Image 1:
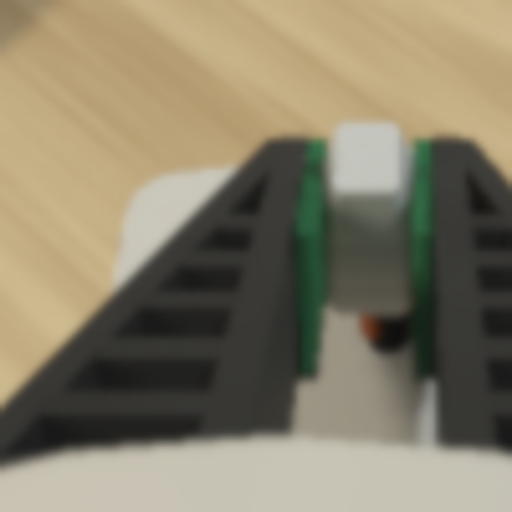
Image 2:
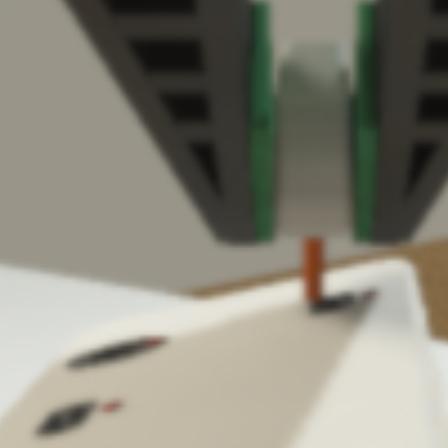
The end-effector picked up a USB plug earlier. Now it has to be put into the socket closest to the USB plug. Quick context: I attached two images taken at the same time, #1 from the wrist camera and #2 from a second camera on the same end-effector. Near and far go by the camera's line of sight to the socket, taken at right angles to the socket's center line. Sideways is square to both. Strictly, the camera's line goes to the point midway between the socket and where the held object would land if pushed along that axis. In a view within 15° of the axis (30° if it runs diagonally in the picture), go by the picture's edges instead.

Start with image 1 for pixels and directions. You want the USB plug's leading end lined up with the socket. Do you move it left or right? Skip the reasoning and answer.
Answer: Right

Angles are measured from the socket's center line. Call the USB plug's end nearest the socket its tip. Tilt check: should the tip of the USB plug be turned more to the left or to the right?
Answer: right

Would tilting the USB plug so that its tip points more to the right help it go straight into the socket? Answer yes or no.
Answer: yes
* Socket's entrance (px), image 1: [390, 309]
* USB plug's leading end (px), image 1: [372, 306]
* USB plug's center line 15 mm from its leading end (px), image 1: [369, 226]
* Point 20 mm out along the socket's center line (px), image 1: [340, 205]
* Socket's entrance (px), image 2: [331, 303]
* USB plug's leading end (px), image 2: [313, 295]
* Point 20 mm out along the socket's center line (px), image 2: [287, 120]
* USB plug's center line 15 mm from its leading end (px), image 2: [313, 154]
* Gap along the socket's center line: 1.3 mm
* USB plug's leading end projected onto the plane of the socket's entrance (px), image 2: [316, 307]
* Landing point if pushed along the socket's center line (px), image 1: [375, 312]

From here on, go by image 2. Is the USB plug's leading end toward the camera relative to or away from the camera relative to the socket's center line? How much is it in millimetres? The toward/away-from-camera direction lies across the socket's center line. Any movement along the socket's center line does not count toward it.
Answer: 0.0 mm
